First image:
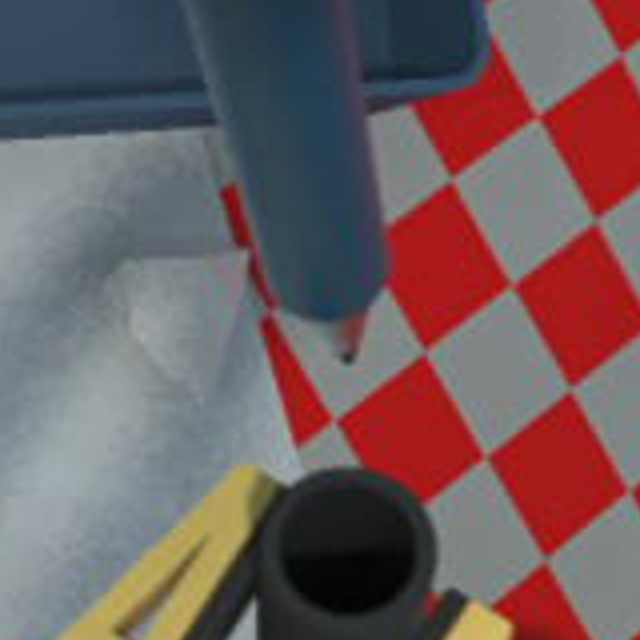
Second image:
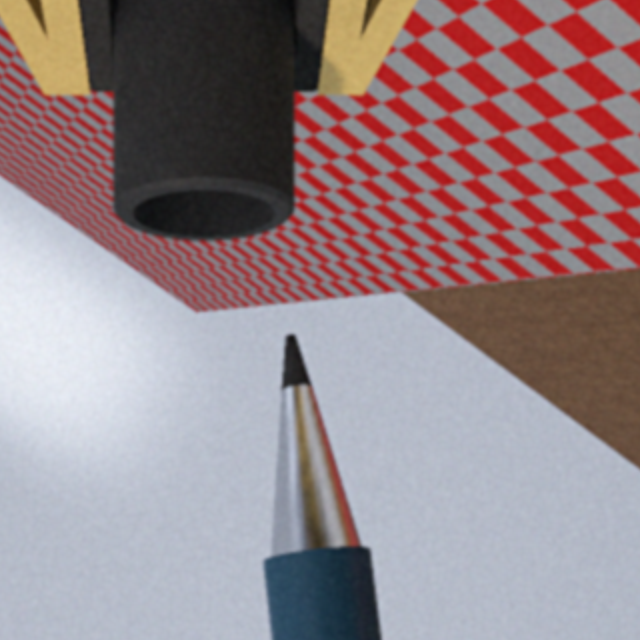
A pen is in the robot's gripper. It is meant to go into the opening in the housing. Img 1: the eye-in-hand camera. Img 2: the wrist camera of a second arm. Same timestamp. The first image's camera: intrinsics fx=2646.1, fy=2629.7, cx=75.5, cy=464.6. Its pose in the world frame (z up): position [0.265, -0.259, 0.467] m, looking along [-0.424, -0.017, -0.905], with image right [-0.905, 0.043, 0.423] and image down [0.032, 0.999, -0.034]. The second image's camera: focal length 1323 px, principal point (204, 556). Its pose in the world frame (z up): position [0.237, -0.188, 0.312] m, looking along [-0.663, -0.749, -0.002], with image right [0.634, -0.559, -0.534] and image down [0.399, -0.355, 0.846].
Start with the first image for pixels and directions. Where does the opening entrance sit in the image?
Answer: (348, 549)

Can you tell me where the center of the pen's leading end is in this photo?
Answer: (348, 359)

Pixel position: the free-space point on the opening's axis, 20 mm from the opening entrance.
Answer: (359, 469)

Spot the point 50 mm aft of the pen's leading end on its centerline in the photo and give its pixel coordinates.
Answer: (279, 61)

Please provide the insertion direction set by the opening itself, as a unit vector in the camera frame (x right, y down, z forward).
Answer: [0.06, 0.31, 0.95]

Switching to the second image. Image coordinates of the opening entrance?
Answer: (203, 214)

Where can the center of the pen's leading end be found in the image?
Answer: (290, 335)

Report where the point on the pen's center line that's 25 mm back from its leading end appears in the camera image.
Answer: (325, 627)

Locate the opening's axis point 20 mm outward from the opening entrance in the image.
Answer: (203, 472)

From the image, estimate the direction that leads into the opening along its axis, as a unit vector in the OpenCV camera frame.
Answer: [0.00, -1.00, 0.07]

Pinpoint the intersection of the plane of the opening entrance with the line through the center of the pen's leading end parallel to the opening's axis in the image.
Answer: (290, 257)

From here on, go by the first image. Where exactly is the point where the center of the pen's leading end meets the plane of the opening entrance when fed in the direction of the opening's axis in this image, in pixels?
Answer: (345, 389)

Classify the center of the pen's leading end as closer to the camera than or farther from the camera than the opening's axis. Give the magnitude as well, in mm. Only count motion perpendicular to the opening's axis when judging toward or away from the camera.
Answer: farther, 13.3 mm

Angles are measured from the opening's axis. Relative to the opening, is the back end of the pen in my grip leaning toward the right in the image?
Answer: No

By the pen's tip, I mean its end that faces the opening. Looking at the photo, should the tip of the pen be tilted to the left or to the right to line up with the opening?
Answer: To the left.

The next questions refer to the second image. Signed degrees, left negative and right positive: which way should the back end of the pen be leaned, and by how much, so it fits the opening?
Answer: -6°

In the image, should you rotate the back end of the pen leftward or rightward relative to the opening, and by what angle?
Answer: Leftward, 6°
